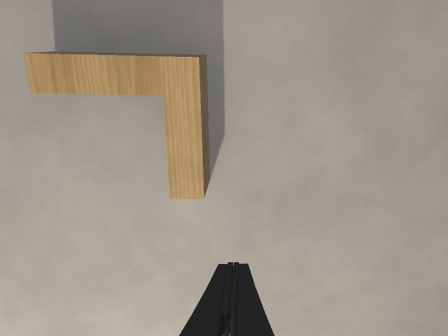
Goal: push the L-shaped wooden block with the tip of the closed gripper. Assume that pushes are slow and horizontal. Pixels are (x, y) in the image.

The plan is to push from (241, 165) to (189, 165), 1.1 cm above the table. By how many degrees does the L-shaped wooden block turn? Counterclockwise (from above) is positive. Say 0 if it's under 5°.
-16
